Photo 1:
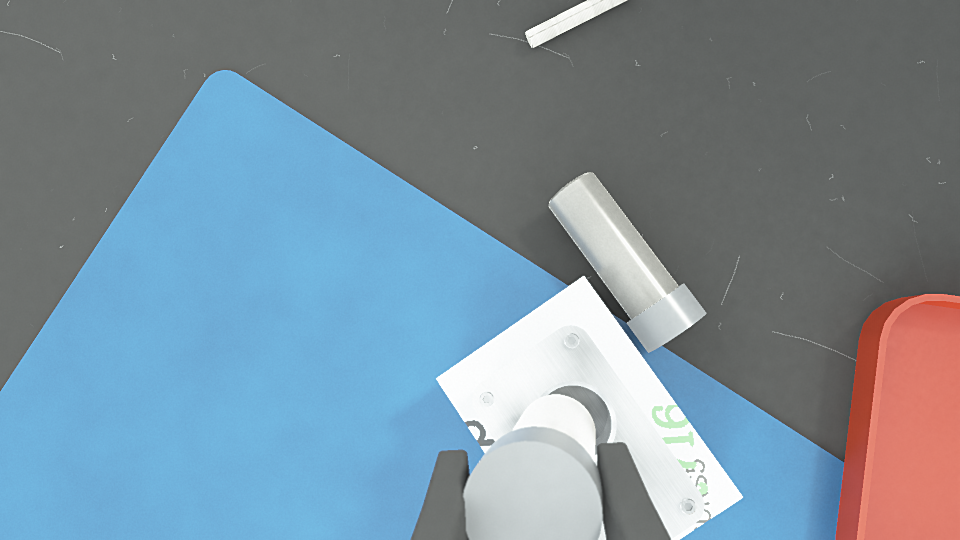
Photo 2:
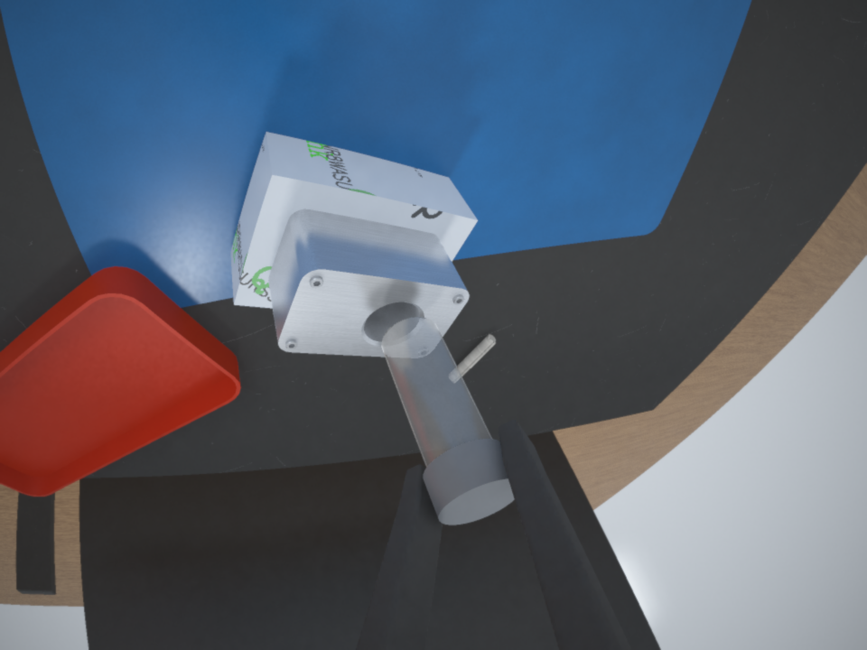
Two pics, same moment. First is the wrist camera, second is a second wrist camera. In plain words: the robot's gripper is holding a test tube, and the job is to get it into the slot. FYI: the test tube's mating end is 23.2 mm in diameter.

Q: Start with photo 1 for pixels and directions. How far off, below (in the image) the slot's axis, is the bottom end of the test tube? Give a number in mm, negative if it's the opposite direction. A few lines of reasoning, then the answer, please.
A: Tip at (557, 432), slot at (573, 423)
Gap along the axis ≈ 10.8 mm
Pushed straight in, it lands at (558, 428)
Its miss has a component of 4.6 px down in the image
Scale that way ≈ 3.19 px/mm
Offset = 4.6 / 3.19 = 1.4 mm
Final answer: 1.4

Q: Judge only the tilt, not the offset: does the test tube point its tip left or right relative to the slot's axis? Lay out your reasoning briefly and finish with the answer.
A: Tip at (557, 432)
50 mm back along its center line: (541, 478)
If it were straight, that would be at (550, 459)
The difference has a component of 9.1 px left
At about 4.33 px/mm, that's 9.1 / 4.33 = 2.1 mm
Its rear end leans asin(2.1 / 50) = 2° that way, so its tip points right
Final answer: Right

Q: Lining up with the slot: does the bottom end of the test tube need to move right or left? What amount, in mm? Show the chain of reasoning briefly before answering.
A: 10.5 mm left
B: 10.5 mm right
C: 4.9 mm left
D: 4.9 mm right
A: Tip at (557, 432), slot at (573, 423)
Gap along the axis ≈ 10.8 mm
Pushed straight in, it lands at (558, 428)
Its miss has a component of 15.6 px left
Scale that way ≈ 3.16 px/mm
Offset = 15.6 / 3.16 = 4.9 mm
Final answer: D

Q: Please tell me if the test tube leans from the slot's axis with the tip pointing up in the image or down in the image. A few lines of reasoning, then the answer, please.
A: Tip at (557, 432)
50 mm back along its center line: (541, 478)
If it were straight, that would be at (550, 459)
The difference has a component of 19.2 px down in the image
At about 4.42 px/mm, that's 19.2 / 4.42 = 4.3 mm
Its rear end leans asin(4.3 / 50) = 5° that way, so its tip points up in the image
Final answer: Up

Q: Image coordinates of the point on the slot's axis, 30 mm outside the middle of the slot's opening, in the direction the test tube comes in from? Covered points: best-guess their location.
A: (572, 436)

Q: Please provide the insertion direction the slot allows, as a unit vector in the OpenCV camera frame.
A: [0.14, 0.10, 0.98]

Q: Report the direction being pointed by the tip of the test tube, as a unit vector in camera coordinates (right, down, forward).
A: [0.18, 0.01, 0.98]

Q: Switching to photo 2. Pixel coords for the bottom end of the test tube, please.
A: (409, 337)

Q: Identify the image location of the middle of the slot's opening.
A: (393, 325)

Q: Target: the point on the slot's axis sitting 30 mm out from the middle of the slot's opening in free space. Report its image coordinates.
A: (415, 384)

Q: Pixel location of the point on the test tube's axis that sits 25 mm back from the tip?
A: (430, 385)

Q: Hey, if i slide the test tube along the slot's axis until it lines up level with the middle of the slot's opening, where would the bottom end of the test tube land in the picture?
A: (401, 317)

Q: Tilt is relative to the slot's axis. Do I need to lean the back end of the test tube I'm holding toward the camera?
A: No.

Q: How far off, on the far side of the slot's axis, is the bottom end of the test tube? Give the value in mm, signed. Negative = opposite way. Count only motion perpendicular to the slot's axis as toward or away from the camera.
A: -2.8
